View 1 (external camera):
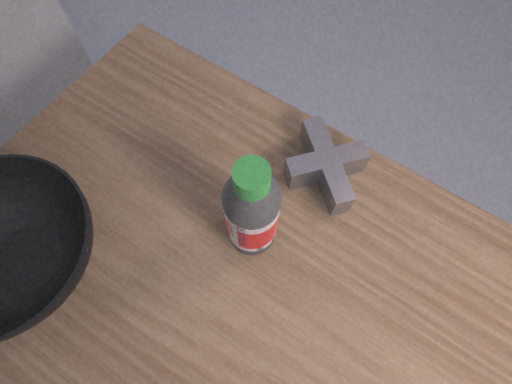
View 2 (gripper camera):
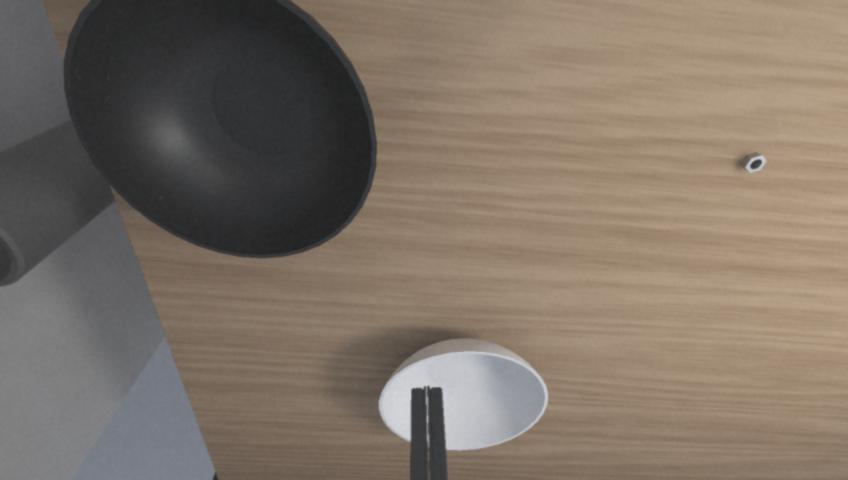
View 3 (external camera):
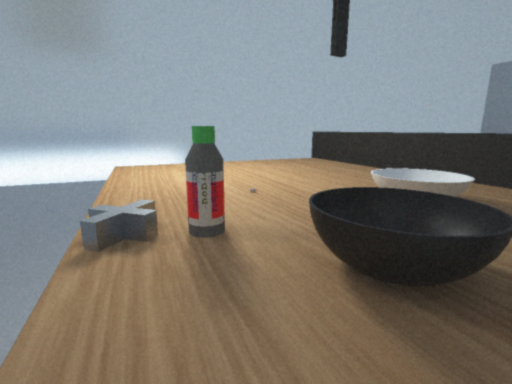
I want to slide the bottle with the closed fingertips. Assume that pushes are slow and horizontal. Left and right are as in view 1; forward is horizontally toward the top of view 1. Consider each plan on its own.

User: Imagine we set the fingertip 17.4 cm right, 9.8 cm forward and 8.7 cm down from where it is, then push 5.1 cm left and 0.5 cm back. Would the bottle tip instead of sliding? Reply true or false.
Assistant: true

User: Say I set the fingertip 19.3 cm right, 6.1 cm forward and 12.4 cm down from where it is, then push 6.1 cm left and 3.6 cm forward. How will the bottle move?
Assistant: It starts to tip over.
